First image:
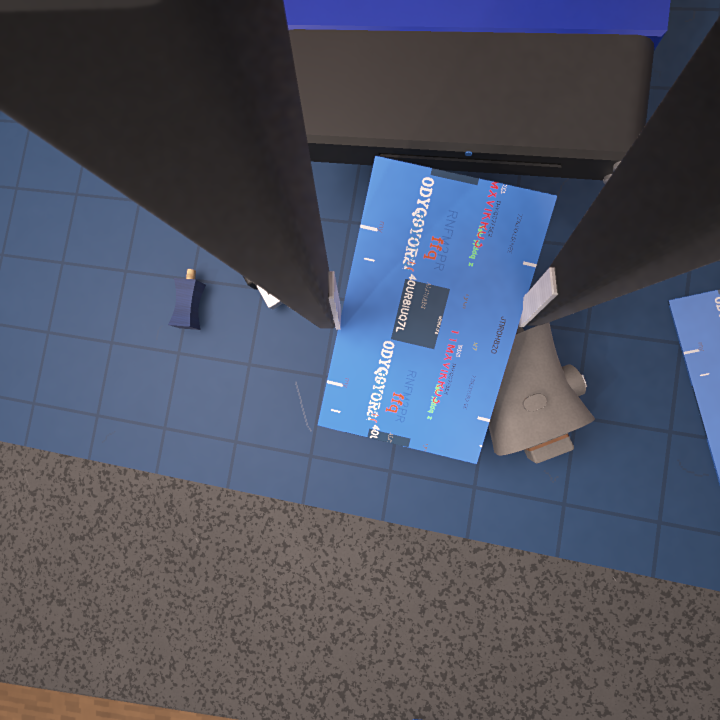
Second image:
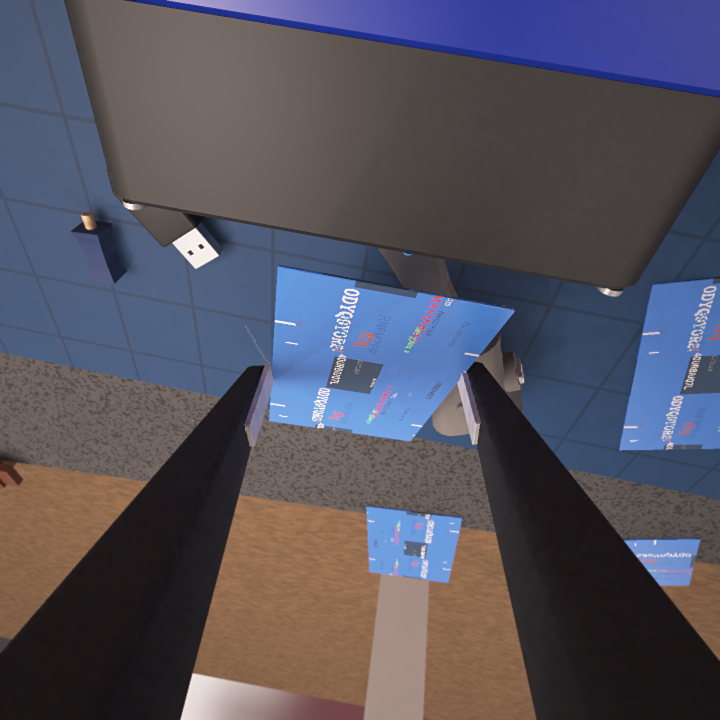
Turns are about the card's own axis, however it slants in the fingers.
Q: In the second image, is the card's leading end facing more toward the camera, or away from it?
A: Toward
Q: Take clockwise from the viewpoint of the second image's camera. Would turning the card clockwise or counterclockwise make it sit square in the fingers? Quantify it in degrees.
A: Counterclockwise, 4°
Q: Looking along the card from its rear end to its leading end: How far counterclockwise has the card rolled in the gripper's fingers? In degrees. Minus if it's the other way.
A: +4
